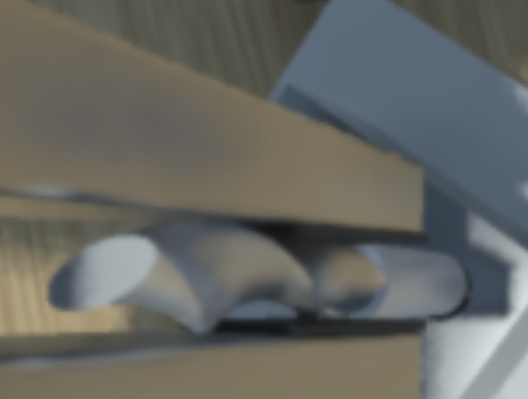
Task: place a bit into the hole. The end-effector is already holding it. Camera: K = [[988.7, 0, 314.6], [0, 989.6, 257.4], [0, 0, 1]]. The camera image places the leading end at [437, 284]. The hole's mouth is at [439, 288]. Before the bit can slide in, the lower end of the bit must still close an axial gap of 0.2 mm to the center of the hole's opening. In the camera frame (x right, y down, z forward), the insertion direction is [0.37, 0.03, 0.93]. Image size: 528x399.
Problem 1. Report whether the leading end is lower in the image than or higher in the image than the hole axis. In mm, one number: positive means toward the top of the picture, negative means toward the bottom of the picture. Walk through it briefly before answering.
Leading end at [437, 284], hole at [439, 288]
Gap along the axis ≈ 0.2 mm
Pushed straight in, it lands at [437, 284]
Its miss has a component of 4.6 px toward the top of the picture
Scale that way ≈ 8.45 px/mm
Offset = 4.6 / 8.45 = 0.5 mm
So: 0.5
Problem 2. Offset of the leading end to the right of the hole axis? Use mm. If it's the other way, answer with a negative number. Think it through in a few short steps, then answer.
Leading end at [437, 284], hole at [439, 288]
Gap along the axis ≈ 0.2 mm
Pushed straight in, it lands at [437, 284]
Its miss has a component of 1.8 px to the left
Scale that way ≈ 8.23 px/mm
Offset = 1.8 / 8.23 = 0.2 mm
So: -0.2
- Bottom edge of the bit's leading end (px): [437, 308]
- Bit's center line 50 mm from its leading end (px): [257, 278]
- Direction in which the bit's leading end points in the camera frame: [0.37, 0.03, 0.93]
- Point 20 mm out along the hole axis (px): [388, 288]
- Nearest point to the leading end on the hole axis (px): [439, 288]
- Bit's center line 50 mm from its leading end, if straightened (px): [259, 280]
